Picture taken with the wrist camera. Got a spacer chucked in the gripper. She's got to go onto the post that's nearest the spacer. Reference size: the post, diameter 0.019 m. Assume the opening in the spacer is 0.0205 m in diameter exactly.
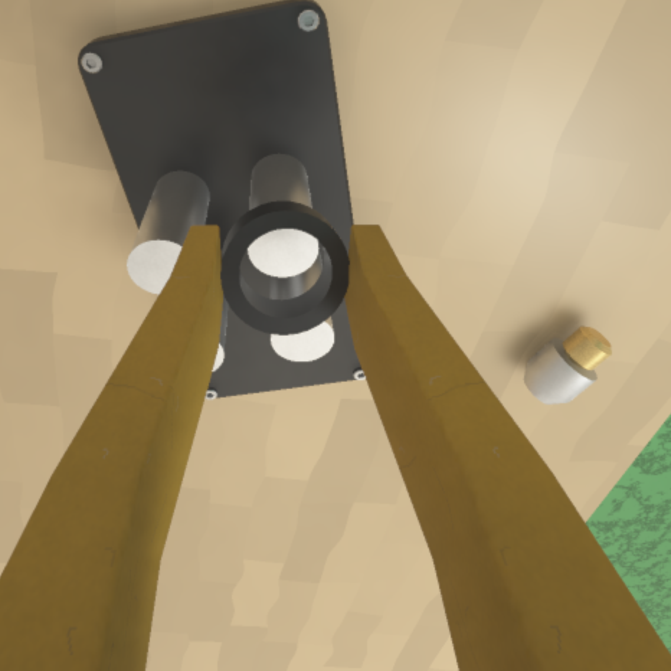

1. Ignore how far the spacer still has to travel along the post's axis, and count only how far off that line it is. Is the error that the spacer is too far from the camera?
No
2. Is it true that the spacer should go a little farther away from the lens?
Yes
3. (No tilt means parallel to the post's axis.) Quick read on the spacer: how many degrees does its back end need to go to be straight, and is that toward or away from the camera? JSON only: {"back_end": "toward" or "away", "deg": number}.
{"back_end": "away", "deg": 18.5}
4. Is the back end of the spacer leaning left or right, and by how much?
Right, 4.6°
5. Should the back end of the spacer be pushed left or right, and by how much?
Left, 4.6°
